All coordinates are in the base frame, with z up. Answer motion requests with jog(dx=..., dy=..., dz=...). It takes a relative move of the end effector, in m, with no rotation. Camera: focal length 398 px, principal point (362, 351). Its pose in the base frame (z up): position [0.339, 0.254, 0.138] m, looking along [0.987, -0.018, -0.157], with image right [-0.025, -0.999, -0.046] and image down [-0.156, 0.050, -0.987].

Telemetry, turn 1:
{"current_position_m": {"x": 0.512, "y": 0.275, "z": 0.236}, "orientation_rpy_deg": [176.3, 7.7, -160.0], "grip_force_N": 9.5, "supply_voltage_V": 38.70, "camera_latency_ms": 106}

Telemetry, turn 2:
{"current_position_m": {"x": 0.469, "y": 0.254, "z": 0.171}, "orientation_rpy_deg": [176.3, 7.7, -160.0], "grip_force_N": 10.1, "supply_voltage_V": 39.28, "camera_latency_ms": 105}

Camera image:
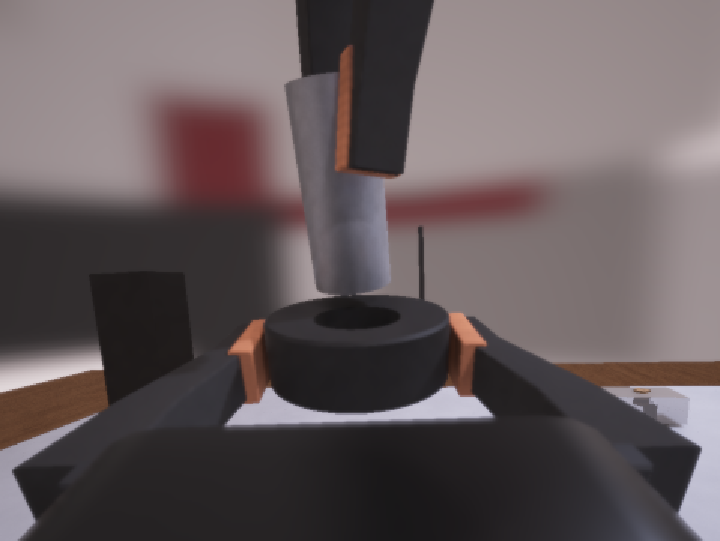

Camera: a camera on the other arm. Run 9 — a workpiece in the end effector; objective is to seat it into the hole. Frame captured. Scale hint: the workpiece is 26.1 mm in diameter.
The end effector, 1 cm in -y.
jog(dx=0.000, dy=-0.010, dz=0.000)

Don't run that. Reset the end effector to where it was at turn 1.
jog(dx=0.043, dy=0.021, dz=0.065)
